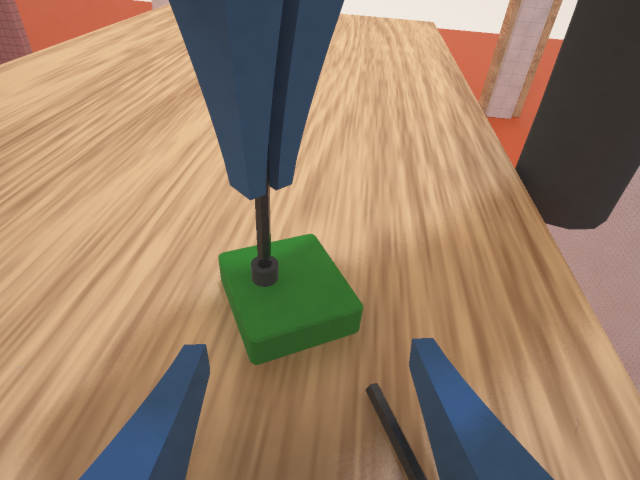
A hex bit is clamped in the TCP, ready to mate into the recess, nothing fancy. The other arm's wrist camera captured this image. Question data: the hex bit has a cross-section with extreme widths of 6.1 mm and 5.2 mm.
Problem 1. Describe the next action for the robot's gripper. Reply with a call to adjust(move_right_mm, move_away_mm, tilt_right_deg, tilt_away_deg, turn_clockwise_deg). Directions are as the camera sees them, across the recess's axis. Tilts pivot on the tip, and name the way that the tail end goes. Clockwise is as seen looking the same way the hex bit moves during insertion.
adjust(0.0, 0.0, 0, 0, 0)

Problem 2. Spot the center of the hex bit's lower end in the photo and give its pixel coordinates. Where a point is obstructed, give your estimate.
(264, 255)

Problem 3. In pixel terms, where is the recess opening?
(264, 263)

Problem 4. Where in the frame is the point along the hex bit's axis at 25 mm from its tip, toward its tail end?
(262, 207)

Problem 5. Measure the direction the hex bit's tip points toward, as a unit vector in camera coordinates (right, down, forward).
[-0.06, 0.79, 0.62]

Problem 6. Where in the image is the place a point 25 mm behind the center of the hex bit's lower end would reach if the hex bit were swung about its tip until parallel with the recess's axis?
(262, 207)

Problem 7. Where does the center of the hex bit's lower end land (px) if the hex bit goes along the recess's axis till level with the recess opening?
(264, 263)
